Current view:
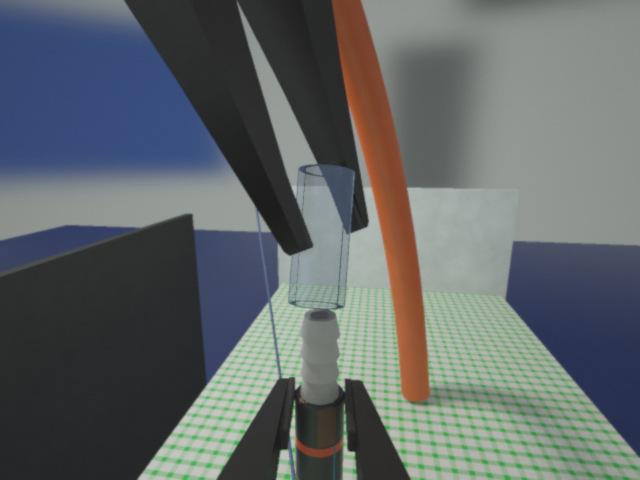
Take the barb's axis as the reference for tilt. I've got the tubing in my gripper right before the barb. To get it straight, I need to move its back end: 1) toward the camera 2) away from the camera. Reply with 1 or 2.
1
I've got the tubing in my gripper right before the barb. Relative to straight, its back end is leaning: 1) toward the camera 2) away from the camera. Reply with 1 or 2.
2
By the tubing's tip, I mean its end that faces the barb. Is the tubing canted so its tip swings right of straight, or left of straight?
Left
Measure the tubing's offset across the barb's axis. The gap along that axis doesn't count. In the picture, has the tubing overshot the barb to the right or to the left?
It has overshot to the left.
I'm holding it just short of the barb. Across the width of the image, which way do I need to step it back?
To the right.
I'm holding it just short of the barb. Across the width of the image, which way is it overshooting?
To the left.
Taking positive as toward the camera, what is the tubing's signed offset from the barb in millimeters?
+2 mm
